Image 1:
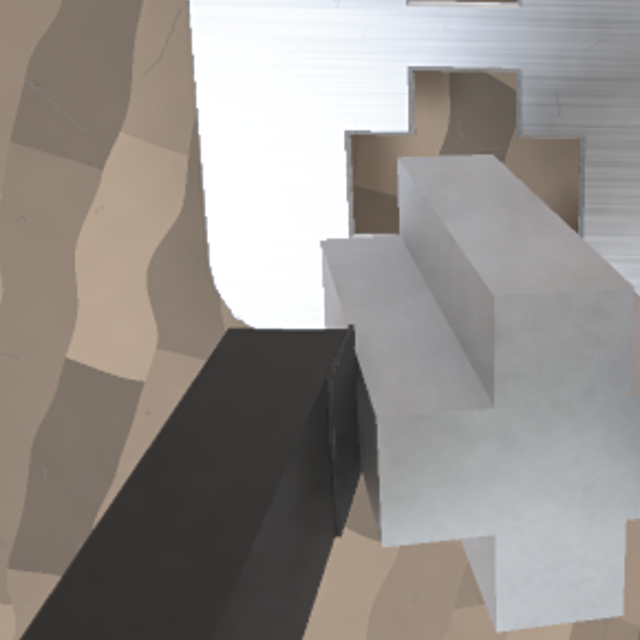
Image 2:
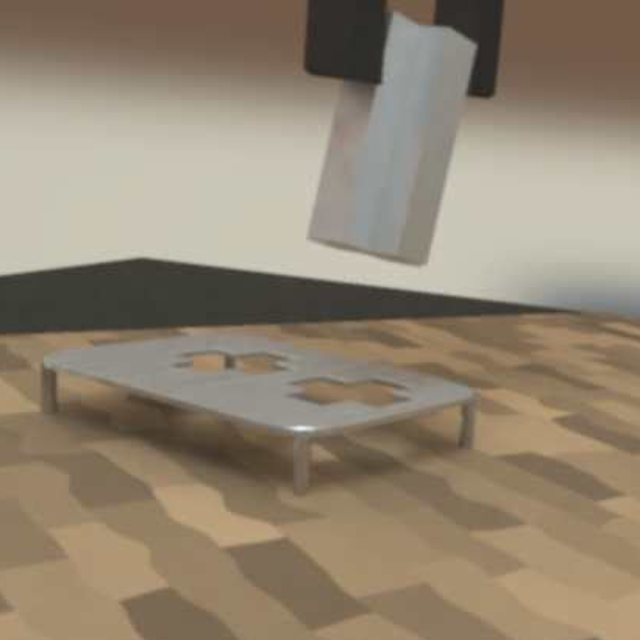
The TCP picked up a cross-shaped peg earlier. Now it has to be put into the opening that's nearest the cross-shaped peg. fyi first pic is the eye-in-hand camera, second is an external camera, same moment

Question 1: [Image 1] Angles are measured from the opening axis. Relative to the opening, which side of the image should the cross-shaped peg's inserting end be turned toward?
Right
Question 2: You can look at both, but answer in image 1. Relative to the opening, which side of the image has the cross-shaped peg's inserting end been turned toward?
Left
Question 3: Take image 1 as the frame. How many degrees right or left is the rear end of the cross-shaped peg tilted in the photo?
14° right.
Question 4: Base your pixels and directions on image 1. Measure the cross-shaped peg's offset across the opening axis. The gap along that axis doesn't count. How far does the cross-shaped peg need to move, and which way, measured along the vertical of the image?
4.7 mm toward the top
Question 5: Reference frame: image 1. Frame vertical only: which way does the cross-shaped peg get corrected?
Toward the top
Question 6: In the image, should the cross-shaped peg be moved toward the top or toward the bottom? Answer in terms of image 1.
Top
